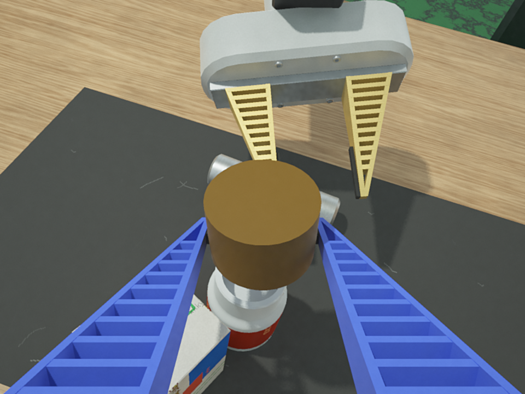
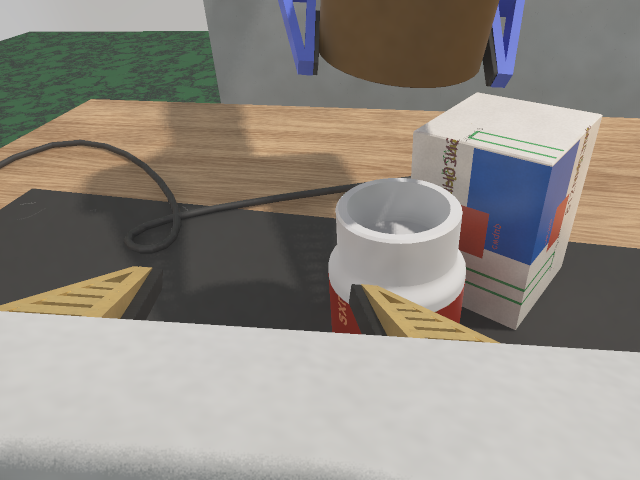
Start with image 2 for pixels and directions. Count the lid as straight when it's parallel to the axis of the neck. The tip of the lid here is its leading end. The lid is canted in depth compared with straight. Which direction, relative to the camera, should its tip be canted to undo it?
Toward the camera
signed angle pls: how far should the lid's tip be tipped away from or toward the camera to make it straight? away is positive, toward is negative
-5°
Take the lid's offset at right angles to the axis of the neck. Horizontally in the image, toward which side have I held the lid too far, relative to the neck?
The left.
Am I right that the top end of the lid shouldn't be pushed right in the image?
Yes
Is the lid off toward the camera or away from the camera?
away from the camera
